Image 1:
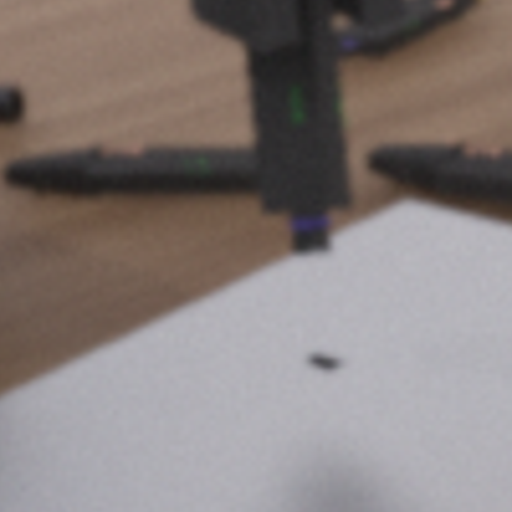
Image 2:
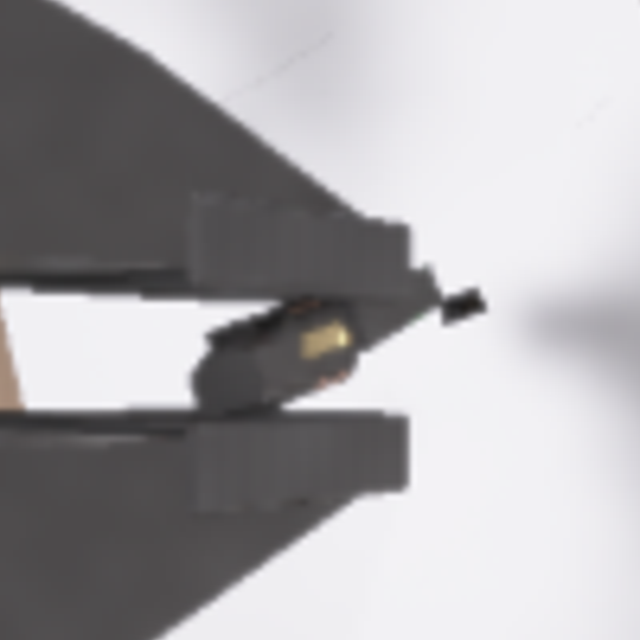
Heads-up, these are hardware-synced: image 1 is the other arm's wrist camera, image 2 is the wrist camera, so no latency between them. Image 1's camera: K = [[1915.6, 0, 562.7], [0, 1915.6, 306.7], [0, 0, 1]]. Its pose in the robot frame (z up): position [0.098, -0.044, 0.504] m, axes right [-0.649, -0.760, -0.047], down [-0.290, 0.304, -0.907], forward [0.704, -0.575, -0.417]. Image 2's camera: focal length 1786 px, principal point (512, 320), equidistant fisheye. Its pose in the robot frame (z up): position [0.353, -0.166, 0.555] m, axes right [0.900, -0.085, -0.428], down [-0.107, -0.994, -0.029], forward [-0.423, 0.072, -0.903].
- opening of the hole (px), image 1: (323, 362)
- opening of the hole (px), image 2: (462, 306)
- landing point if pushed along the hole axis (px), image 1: (323, 362)
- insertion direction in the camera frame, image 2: [0.43, 0.03, 0.90]

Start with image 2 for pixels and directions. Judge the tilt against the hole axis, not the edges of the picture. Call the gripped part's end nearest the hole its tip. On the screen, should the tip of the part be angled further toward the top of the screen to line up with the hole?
No
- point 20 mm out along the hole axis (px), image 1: (306, 207)
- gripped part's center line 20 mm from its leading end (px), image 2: (335, 327)
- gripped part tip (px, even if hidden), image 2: (388, 299)

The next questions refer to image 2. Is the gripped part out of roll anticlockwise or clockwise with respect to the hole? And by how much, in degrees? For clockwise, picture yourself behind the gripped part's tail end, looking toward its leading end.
Unclear from this view: probably between 21° clockwise and 12° anticlockwise. I'd look again from closer, or from another side.

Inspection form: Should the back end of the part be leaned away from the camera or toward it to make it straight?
The back end should be leaned 18° away from the camera.

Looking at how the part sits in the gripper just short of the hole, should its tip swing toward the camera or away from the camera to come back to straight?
Its tip should swing 18° toward the camera.
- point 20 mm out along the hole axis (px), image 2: (356, 297)
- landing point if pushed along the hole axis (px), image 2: (461, 305)
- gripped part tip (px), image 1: (311, 253)
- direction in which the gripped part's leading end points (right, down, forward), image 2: [0.14, -0.12, 0.98]
